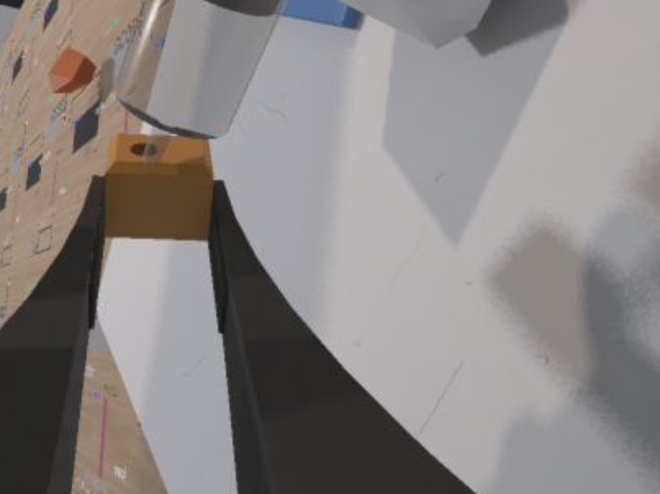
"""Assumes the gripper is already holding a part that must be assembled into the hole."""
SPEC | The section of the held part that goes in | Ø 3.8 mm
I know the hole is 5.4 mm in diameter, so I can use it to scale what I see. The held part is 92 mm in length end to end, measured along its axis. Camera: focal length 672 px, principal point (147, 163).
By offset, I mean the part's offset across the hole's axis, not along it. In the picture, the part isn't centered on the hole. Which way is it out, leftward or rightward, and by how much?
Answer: Rightward, 1.2 mm

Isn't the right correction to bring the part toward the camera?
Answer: No

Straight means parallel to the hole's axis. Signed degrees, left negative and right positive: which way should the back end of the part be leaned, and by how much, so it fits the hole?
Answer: -17°

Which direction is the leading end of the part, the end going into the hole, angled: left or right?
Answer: left

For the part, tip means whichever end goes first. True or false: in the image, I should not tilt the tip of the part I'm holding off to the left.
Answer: True
